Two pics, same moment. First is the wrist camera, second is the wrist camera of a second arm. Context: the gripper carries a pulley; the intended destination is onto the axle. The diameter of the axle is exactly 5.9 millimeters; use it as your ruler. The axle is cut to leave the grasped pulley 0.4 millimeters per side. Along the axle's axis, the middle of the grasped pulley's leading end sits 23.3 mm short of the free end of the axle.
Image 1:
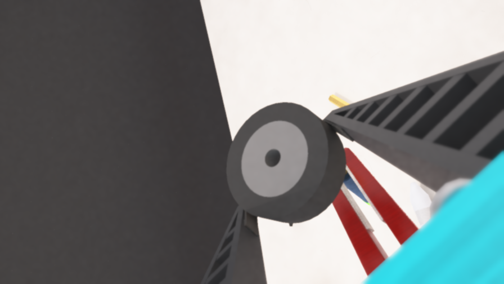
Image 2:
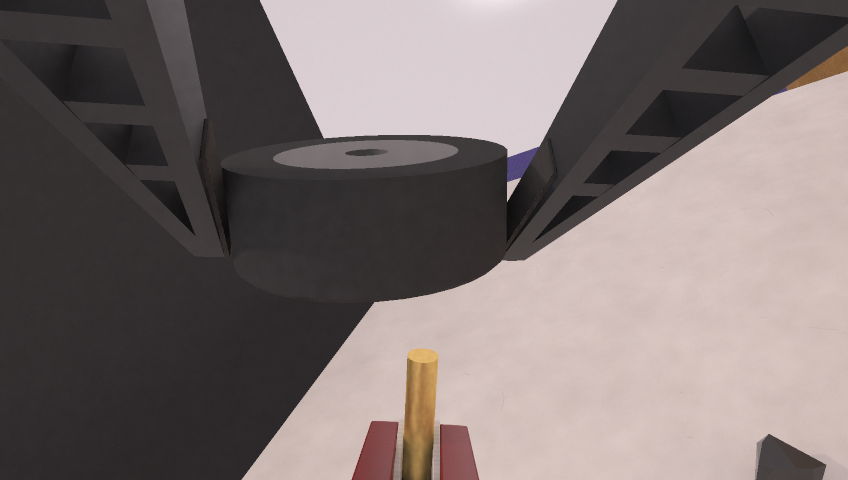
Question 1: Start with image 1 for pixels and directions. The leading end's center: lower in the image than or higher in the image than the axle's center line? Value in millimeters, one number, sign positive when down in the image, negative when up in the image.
+13.5
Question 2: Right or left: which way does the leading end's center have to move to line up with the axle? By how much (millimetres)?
3.4 mm right
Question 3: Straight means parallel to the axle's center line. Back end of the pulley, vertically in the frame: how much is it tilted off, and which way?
3°, down
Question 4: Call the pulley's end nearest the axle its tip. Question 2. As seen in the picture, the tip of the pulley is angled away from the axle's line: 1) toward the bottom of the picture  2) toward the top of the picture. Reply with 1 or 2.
2
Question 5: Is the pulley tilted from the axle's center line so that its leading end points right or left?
Right
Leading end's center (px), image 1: [294, 168]
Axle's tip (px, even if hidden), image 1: [322, 153]
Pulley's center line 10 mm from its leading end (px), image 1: [281, 162]
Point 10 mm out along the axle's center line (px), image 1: [313, 146]
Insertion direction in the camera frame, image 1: [0.53, 0.34, 0.78]
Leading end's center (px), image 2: [372, 252]
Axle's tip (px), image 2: [422, 355]
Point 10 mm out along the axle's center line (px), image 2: [425, 306]
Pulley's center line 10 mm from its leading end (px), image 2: [369, 191]
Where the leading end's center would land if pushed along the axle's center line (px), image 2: [369, 381]
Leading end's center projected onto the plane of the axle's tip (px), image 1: [317, 183]
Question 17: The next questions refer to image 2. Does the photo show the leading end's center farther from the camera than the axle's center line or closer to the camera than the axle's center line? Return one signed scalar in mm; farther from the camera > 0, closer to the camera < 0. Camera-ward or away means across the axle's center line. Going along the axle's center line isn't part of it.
-10.3
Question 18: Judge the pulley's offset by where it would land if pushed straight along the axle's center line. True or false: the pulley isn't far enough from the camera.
True
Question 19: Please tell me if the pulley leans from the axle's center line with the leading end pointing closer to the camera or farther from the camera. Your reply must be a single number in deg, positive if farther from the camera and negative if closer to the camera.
+1
